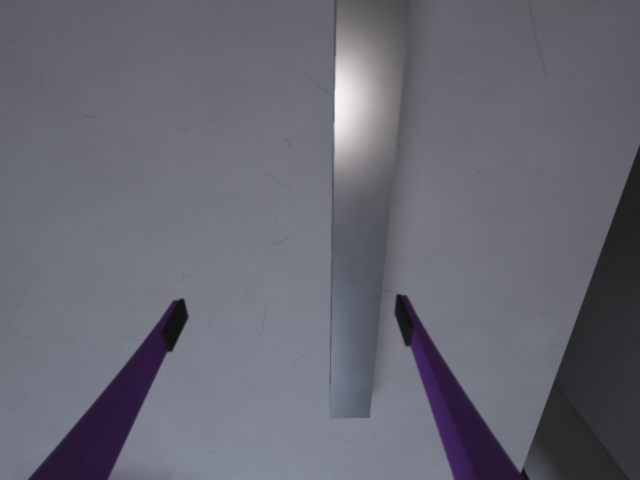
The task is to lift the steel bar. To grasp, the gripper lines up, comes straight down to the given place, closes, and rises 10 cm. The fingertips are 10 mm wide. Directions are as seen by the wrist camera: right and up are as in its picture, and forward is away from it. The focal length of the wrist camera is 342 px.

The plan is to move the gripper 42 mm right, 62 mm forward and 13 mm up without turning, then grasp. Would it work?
Yes.

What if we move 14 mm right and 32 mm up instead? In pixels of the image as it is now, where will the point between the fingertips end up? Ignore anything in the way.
[324, 229]

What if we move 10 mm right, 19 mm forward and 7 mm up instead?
[316, 283]
